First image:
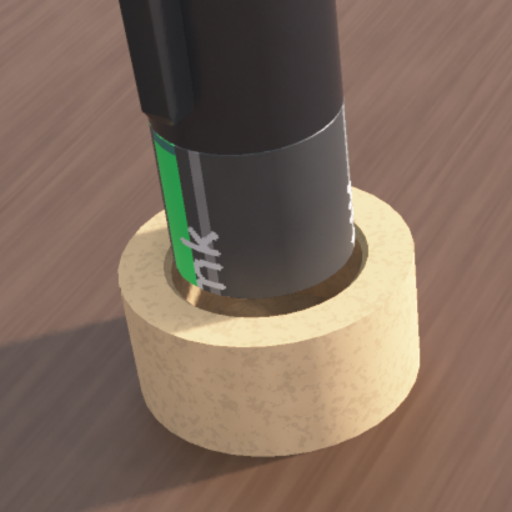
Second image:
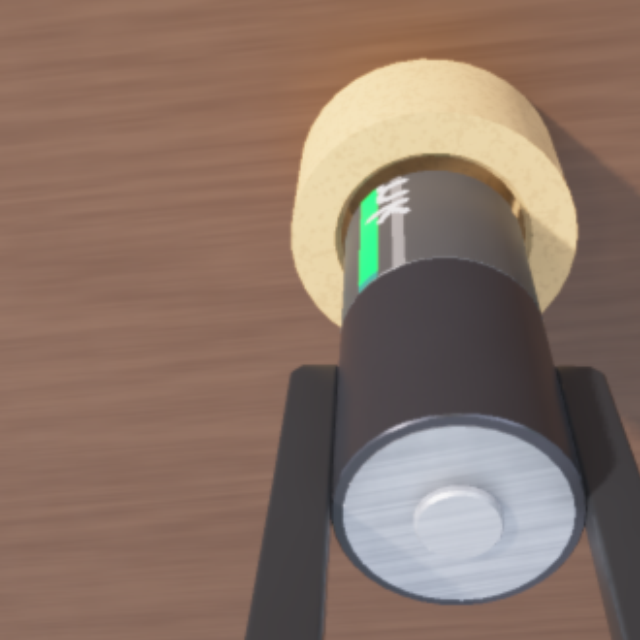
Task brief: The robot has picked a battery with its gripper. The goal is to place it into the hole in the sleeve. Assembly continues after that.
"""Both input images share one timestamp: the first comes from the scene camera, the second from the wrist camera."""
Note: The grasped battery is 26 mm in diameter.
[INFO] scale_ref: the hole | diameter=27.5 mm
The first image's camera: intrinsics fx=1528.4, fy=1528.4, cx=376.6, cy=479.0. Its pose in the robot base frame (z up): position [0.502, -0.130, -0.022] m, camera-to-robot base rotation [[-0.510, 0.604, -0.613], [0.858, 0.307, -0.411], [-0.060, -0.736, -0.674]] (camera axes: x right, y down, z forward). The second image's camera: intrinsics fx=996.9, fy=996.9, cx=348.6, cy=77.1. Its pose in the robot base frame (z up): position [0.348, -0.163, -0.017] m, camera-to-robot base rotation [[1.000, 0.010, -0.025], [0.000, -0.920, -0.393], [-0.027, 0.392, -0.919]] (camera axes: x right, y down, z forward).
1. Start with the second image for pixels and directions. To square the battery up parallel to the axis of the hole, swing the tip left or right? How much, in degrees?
0°

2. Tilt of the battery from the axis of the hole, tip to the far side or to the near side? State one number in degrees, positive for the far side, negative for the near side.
0

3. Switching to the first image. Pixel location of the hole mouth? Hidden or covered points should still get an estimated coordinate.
[266, 256]

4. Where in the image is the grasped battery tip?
[264, 246]

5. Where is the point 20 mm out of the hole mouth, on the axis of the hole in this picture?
[249, 131]

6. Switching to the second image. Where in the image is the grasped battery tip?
[433, 246]

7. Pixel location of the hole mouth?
[433, 240]

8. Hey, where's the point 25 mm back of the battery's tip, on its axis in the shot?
[443, 356]

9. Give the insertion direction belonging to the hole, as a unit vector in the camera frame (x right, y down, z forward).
[0.03, -0.39, 0.92]

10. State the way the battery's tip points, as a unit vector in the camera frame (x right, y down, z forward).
[0.03, -0.39, 0.92]

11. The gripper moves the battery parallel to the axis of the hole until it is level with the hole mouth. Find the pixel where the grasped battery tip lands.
[433, 241]

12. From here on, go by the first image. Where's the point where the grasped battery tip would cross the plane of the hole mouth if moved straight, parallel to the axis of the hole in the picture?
[265, 255]

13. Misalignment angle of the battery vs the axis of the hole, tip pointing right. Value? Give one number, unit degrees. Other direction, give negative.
0
